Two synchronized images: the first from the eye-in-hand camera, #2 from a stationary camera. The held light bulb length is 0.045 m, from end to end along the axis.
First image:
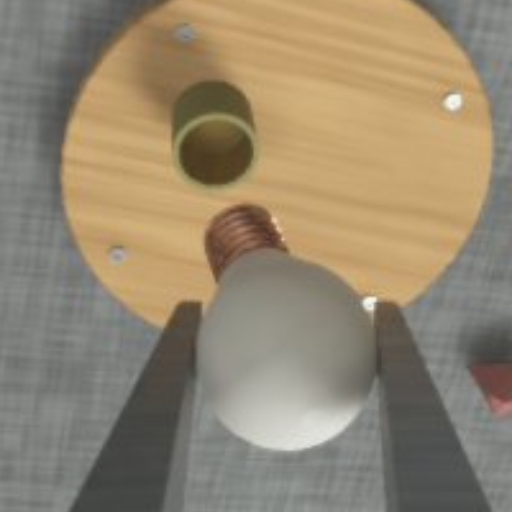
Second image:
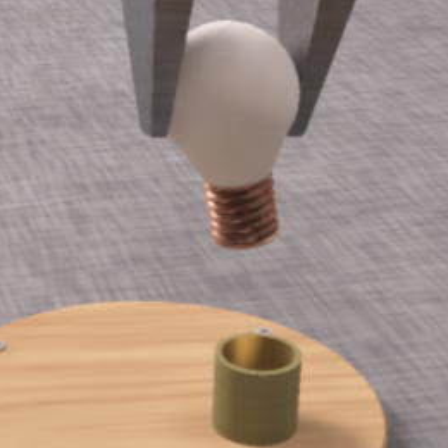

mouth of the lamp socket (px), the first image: (216, 153)
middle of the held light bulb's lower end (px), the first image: (239, 233)
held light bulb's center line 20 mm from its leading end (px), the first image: (268, 305)
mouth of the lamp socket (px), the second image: (258, 352)
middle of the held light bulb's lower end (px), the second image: (246, 235)
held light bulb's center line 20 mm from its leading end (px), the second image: (233, 144)
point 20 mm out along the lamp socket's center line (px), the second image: (263, 265)
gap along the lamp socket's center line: 26 mm
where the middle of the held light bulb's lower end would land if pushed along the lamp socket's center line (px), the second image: (240, 349)
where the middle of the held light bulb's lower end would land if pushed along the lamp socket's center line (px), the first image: (229, 164)
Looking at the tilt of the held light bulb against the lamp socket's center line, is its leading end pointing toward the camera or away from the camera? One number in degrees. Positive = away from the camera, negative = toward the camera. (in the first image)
-5
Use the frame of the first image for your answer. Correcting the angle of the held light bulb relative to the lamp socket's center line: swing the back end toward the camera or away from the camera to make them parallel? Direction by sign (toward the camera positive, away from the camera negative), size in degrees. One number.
+5
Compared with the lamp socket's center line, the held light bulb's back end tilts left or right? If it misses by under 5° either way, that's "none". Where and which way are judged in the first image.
right
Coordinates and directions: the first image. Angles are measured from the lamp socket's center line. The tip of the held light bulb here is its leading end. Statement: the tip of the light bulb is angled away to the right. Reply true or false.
false
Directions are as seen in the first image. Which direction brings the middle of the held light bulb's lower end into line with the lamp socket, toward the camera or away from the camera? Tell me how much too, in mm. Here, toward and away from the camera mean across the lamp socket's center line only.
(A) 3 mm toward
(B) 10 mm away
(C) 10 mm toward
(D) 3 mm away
A
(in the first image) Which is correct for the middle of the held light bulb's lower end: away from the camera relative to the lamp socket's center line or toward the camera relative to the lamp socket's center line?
away
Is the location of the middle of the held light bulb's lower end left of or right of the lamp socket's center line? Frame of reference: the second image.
left
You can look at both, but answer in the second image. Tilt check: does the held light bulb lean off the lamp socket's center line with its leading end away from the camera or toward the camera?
away
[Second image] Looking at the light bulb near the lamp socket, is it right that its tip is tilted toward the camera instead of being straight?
No
